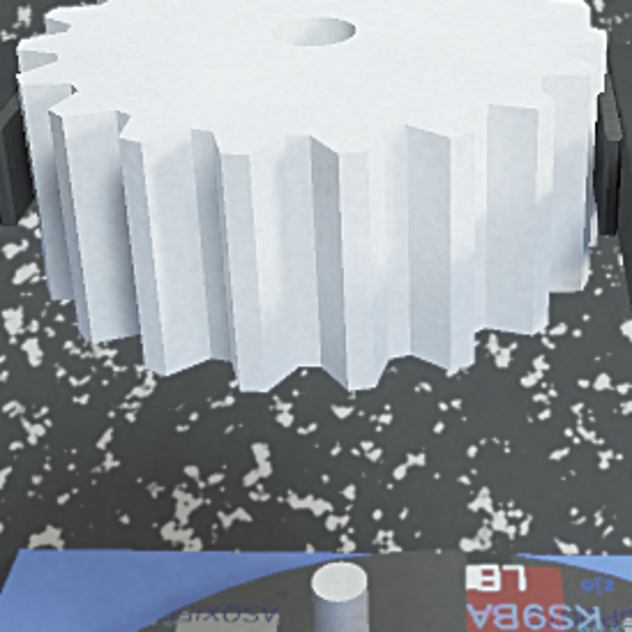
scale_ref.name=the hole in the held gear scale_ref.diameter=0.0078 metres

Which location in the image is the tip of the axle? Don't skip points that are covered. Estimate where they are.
(339, 581)
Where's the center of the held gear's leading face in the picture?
(323, 233)
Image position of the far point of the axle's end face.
(338, 562)
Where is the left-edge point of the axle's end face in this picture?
(312, 583)
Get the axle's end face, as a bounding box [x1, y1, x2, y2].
[312, 562, 366, 601]
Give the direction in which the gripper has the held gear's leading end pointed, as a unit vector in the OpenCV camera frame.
[0.01, 0.91, 0.42]
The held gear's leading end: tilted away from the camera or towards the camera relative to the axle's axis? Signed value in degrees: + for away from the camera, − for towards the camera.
0
